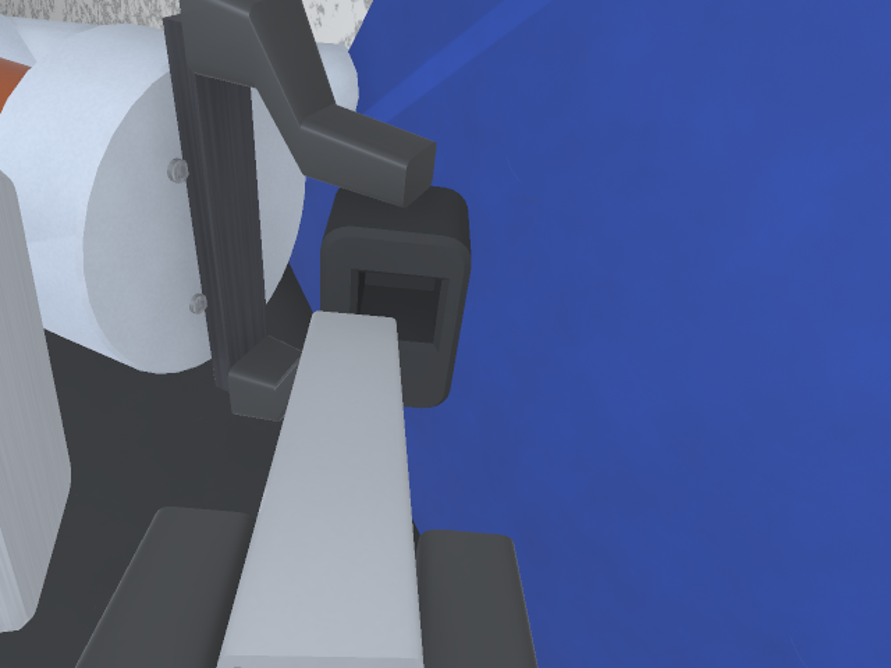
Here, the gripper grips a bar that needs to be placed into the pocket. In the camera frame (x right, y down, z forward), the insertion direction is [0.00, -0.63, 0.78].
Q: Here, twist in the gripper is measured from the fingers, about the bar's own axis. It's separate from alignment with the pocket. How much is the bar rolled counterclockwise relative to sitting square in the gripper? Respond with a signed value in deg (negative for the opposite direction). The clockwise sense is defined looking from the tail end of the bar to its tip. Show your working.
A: Across its tip, its midline runs from (310, 349) to (392, 356)
Square in the fingers, that would run from (310, 349) to (392, 356)
So it's rolled about 0°
Answer: 0
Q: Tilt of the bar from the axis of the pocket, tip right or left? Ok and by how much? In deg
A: left, 3 deg
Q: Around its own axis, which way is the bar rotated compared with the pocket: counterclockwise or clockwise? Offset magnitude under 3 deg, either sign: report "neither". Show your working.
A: Across its tip, its midline runs from (310, 349) to (392, 356)
Matched to the pocket, that would run from (309, 350) to (392, 355)
So it's rolled about 2° clockwise
Answer: neither
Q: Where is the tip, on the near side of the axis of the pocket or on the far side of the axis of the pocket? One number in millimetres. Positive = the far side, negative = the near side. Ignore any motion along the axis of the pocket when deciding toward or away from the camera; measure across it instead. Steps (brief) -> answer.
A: Tip at (351, 352), pocket at (397, 313)
Gap along the axis ≈ 9.9 mm
Pushed straight in, it lands at (357, 320)
Its miss has a component of 12.1 px to the far side
Scale that way ≈ 4.11 px/mm
Offset = 12.1 / 4.11 = 2.9 mm
Answer: +2.9
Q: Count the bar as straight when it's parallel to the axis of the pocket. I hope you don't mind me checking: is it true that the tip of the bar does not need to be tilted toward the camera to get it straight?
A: No
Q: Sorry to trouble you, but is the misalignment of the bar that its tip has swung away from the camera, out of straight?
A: Yes
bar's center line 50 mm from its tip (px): (335, 534)
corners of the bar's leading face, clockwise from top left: (312, 310), (397, 318), (388, 392), (307, 386)
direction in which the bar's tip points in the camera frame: [-0.10, -0.38, 0.92]
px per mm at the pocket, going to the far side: 4.2
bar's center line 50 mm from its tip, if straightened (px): (306, 619)
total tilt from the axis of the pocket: 17 deg
